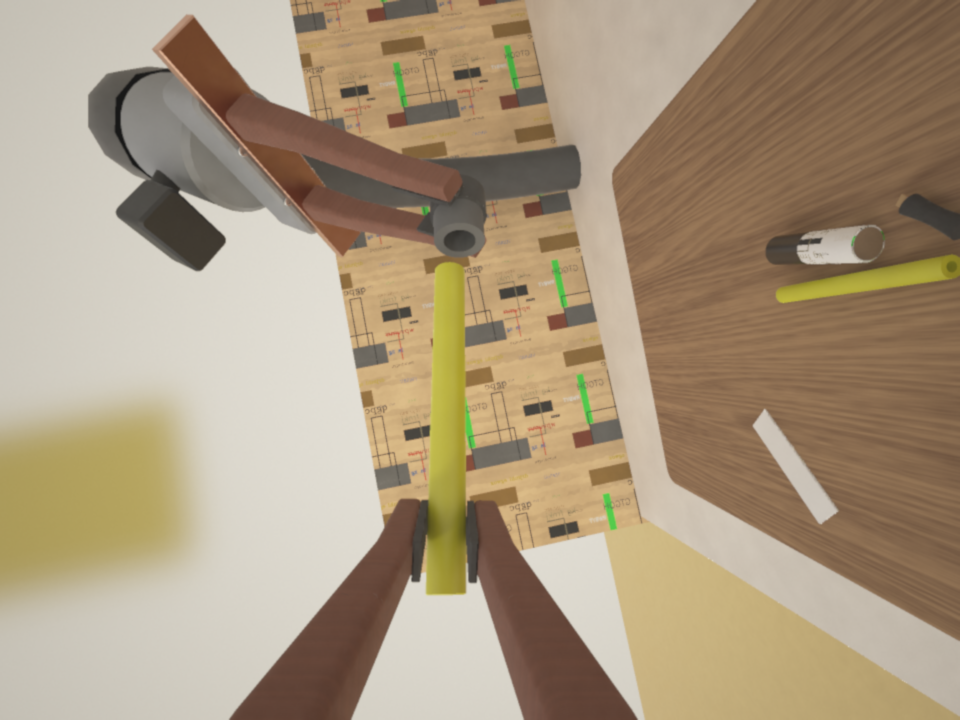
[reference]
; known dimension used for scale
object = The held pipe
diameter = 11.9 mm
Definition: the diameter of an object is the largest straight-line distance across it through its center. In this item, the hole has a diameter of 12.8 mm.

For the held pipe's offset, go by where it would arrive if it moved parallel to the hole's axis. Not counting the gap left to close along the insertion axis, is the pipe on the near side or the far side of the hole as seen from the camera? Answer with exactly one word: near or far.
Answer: far

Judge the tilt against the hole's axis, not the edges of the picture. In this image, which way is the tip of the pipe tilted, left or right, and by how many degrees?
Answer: Right, 2 degrees

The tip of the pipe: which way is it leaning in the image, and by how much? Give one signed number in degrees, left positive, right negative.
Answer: -2°

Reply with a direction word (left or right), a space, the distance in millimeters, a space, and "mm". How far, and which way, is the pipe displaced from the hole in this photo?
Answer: left 4.4 mm

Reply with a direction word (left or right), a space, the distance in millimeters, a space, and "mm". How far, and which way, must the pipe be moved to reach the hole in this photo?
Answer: right 4.4 mm

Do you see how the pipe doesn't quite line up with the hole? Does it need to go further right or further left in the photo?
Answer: It needs to go further right.
